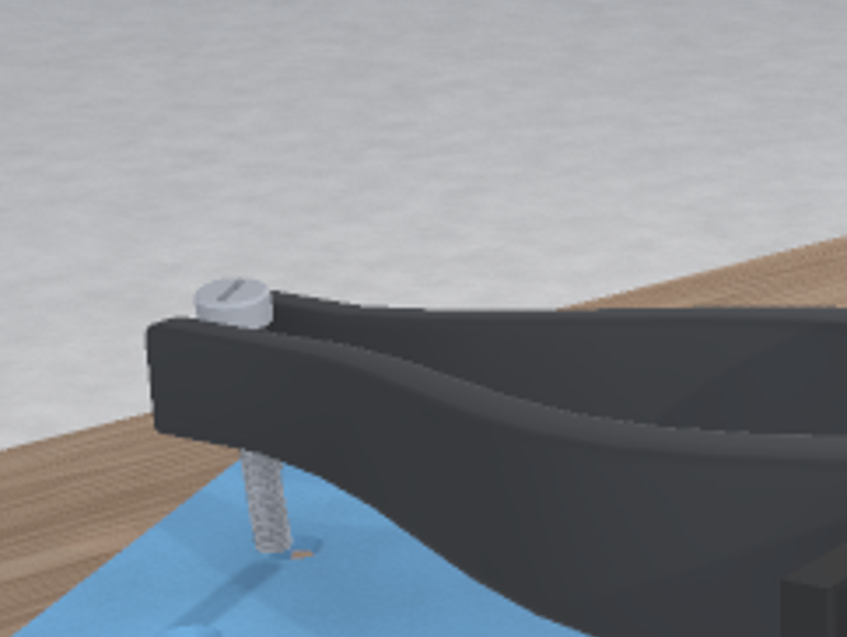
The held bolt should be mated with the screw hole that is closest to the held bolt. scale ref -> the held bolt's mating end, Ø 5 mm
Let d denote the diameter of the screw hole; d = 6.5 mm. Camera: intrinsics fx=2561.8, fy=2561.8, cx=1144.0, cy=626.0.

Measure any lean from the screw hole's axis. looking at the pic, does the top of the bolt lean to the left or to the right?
left

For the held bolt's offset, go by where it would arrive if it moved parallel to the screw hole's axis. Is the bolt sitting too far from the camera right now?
No

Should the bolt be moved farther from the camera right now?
Yes

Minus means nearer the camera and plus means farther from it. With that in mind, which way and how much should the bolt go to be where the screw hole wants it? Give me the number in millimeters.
+3.4 mm

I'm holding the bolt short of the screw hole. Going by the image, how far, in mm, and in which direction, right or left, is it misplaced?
2.4 mm, left

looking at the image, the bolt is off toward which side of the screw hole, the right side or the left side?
the left side

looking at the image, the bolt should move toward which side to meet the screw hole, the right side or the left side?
the right side

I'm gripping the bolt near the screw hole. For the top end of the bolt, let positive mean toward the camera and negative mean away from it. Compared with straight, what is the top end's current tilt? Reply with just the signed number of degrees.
5.9

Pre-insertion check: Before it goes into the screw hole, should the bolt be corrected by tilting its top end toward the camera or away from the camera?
Its top end should be tilted 5.9° away from the camera.
